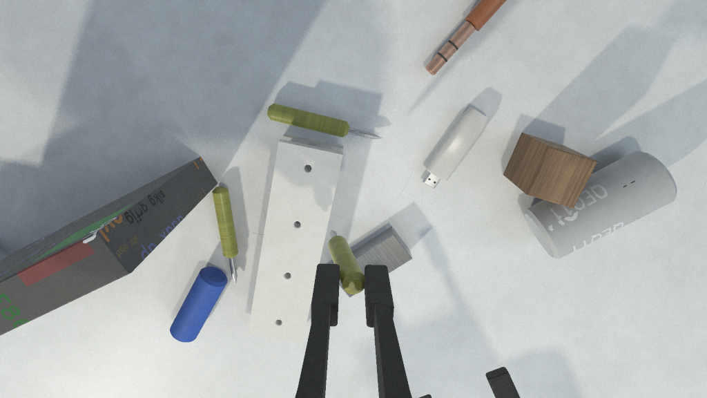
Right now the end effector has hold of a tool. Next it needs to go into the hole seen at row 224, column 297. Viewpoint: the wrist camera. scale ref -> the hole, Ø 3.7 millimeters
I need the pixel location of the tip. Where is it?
(331, 230)
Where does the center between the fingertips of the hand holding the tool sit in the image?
(352, 274)
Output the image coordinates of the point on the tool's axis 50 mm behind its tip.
(349, 271)
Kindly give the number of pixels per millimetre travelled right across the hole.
1.9
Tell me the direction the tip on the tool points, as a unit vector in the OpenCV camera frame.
[-0.19, -0.23, 0.95]
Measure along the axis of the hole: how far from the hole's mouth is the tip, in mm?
16 mm
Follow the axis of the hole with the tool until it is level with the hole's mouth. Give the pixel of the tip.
(332, 217)
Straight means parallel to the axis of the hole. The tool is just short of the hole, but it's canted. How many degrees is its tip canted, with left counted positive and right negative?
+9.2°
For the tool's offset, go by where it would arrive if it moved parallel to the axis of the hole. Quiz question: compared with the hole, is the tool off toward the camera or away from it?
Toward it
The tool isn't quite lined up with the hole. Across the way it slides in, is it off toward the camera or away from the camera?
toward
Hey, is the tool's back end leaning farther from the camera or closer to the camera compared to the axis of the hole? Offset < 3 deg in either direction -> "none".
closer
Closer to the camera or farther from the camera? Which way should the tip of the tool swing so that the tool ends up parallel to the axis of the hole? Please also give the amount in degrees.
closer, 8.0 deg
